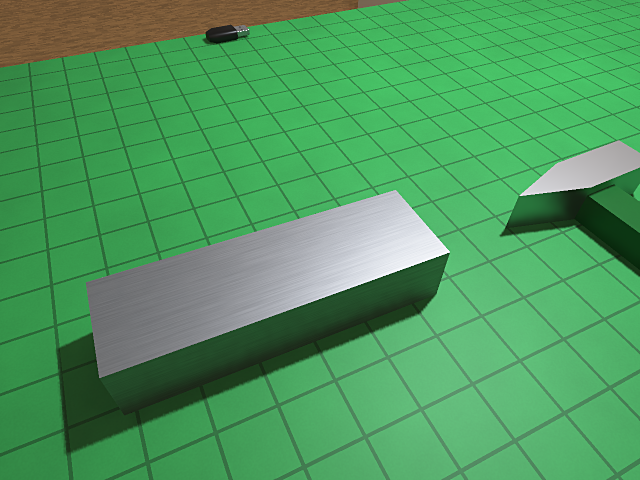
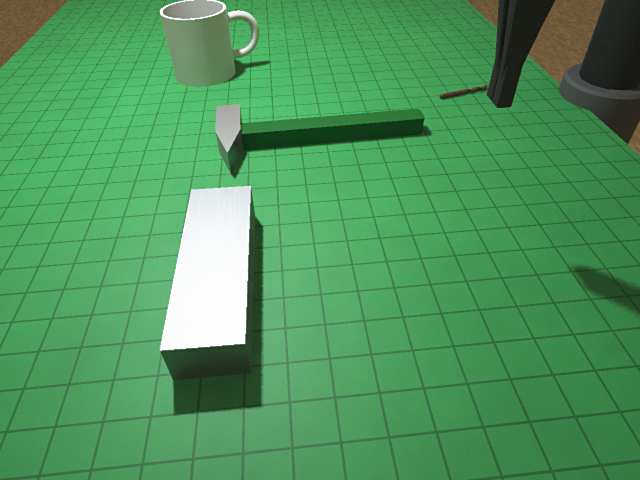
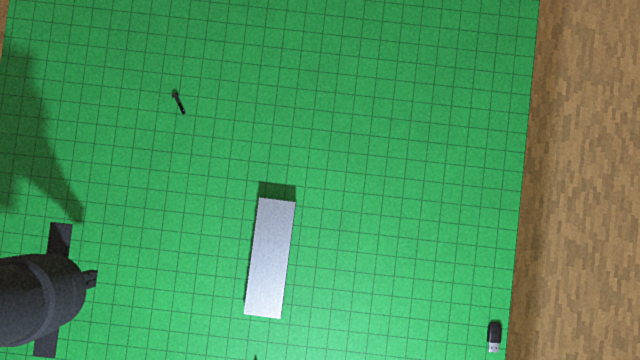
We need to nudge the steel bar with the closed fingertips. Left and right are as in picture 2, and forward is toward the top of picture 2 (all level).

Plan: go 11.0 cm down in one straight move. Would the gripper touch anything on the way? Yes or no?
Yes
